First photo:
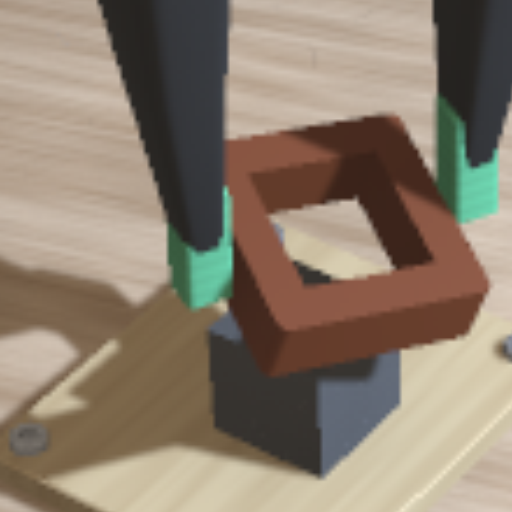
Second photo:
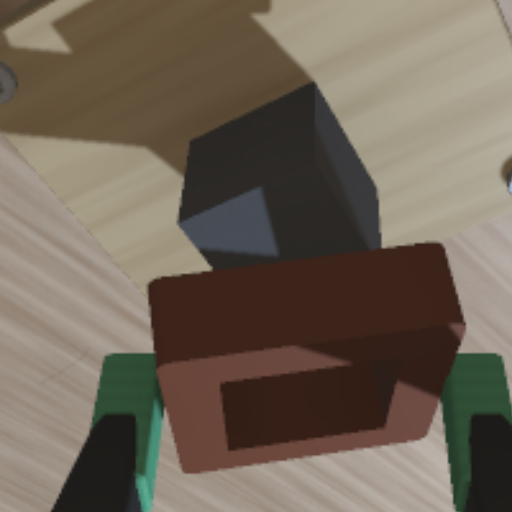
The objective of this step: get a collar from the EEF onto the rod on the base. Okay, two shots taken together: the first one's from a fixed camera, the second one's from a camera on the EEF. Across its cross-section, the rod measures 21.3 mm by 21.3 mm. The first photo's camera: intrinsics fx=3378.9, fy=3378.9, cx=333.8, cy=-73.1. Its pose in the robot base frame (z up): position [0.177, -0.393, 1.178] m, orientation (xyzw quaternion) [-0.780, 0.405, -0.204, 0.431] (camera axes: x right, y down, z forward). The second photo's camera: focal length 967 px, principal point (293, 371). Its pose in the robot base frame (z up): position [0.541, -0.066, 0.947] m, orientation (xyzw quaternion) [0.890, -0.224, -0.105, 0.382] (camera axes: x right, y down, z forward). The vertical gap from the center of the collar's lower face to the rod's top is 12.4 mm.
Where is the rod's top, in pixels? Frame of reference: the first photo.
(303, 317)
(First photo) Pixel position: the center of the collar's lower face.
(322, 265)
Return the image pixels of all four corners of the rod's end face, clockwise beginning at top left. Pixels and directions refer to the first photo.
(207, 329), (289, 257), (398, 305), (317, 379)
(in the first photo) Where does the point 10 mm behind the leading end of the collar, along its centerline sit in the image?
(338, 223)
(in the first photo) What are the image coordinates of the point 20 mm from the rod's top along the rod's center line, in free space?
(298, 215)
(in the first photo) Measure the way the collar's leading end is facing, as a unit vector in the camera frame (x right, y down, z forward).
[-0.26, 0.69, 0.68]
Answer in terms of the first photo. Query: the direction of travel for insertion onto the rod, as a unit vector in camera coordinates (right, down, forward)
[0.03, 0.84, 0.54]
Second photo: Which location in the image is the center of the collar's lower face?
(294, 330)
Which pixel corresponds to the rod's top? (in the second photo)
(282, 248)
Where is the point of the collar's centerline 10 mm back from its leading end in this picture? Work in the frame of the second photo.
(307, 397)
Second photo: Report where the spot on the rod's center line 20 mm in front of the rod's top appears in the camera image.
(279, 350)
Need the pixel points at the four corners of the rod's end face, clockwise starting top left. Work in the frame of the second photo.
(177, 223), (314, 162), (383, 272), (255, 323)
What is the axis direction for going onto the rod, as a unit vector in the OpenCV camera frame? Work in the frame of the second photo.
[0.01, -0.73, 0.69]
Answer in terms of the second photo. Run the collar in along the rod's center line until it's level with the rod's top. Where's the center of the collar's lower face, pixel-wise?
(296, 270)
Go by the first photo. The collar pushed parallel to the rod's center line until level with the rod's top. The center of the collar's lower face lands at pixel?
(324, 327)
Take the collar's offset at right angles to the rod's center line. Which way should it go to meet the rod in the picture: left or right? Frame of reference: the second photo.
Left
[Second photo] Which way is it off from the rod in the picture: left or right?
Right
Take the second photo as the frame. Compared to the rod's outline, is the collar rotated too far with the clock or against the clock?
with
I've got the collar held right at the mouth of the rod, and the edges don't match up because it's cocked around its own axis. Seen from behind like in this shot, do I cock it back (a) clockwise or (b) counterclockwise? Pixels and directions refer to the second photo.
b
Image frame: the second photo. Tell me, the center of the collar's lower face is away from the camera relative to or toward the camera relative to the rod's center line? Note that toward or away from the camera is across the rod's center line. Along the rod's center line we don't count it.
away
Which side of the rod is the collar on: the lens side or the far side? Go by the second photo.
the far side
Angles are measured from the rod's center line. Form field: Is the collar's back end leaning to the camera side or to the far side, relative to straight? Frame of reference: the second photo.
The back end leans 17° to the far side.
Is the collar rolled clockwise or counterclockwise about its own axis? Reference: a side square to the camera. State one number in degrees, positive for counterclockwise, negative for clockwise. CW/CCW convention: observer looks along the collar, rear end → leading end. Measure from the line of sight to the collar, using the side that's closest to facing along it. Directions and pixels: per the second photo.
-6
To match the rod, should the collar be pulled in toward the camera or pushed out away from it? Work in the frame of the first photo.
Pushed out
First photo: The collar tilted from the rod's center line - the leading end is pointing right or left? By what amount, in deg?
16 degrees left
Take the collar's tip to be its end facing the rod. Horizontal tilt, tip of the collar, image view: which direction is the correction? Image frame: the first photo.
Right
